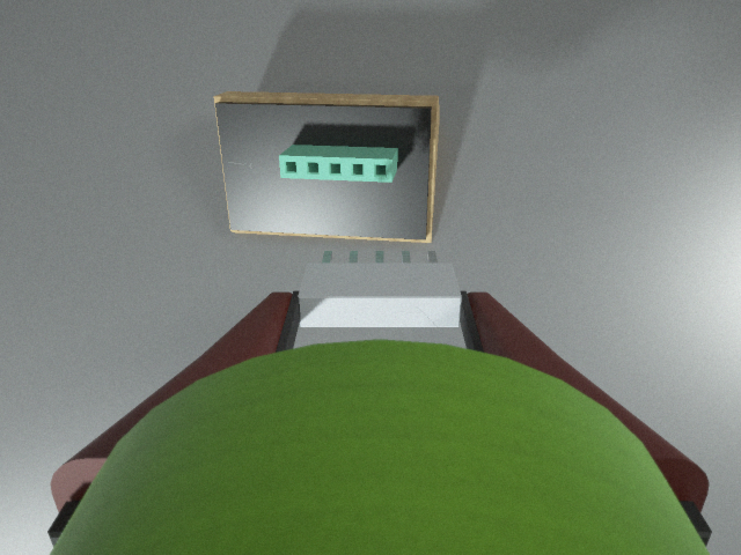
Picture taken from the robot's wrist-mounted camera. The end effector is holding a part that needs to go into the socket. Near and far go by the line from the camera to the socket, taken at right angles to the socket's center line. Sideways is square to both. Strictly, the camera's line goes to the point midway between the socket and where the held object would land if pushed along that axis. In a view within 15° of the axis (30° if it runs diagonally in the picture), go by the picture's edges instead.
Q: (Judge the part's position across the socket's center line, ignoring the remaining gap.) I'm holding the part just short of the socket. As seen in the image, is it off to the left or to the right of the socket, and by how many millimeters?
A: To the right, 26.2 mm
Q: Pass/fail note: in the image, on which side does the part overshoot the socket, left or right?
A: Right
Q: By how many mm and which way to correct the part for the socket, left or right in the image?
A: 26.2 mm left
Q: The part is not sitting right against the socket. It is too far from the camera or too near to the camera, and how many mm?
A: Too far from the camera, by 6.7 mm.
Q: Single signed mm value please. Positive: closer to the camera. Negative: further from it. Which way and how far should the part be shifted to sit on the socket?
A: 6.7
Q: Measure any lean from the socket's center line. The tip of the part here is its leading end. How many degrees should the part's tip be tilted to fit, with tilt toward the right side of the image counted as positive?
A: 7°
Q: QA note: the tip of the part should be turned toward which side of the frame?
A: Right
